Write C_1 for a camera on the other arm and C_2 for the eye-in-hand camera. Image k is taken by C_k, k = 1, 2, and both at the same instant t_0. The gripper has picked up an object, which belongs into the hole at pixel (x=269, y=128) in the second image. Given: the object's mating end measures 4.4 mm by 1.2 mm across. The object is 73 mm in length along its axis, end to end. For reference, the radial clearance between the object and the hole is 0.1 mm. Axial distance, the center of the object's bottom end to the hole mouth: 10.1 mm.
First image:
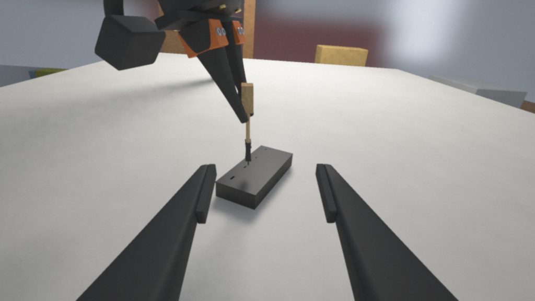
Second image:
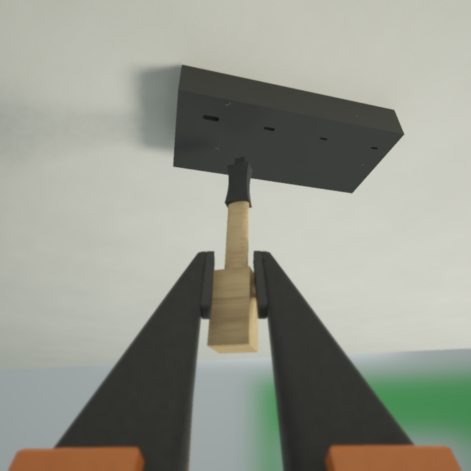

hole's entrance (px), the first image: (245, 166)
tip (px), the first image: (248, 164)
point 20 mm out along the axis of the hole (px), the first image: (245, 148)
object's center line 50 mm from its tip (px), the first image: (247, 112)
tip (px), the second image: (240, 158)
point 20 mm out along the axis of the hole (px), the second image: (272, 166)
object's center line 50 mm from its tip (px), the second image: (236, 271)
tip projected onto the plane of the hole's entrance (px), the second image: (239, 140)
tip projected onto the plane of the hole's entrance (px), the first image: (247, 173)
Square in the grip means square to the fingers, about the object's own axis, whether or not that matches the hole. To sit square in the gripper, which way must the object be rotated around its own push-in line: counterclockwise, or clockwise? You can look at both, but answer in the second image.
It must be rotated clockwise, by 18 degrees.
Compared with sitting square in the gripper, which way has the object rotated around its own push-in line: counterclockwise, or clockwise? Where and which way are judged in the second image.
It has rotated counterclockwise, by 18 degrees.
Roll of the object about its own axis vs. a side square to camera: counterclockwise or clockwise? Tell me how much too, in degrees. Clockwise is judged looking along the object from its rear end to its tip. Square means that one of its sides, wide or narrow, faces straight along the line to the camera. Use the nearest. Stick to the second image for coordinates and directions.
counterclockwise, 18°
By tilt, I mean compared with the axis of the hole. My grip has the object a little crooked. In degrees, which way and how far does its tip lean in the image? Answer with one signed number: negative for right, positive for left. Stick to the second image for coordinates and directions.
-2°
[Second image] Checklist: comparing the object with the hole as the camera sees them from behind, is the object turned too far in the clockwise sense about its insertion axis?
No
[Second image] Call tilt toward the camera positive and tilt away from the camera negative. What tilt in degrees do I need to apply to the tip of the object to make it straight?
+3°
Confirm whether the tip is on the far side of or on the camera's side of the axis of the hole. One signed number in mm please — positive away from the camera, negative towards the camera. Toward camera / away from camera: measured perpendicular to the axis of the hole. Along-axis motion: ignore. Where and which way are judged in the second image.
4.9
